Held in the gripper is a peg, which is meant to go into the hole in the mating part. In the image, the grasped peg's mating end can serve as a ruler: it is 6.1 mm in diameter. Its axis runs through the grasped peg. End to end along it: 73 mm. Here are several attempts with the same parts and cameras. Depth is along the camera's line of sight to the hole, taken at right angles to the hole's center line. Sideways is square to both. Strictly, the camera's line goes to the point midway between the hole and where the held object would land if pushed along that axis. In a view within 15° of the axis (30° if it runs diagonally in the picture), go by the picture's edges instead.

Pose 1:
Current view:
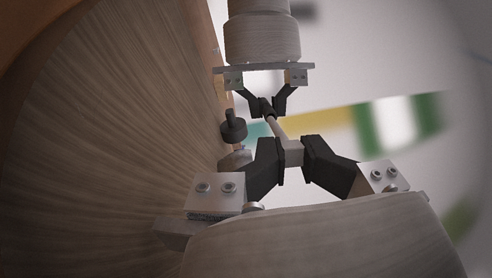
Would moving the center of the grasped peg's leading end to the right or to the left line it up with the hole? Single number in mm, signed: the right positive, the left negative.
1.4

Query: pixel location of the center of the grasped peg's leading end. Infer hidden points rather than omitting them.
(270, 119)

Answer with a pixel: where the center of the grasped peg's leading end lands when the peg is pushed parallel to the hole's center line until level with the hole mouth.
(269, 117)

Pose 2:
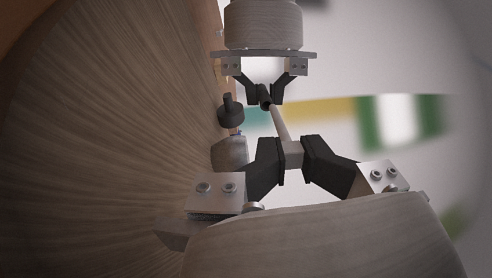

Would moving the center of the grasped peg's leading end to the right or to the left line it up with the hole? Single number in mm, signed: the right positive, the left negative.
-3.9

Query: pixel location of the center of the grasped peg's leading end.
(272, 107)

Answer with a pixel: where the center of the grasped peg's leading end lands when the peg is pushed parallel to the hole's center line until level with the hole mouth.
(271, 105)
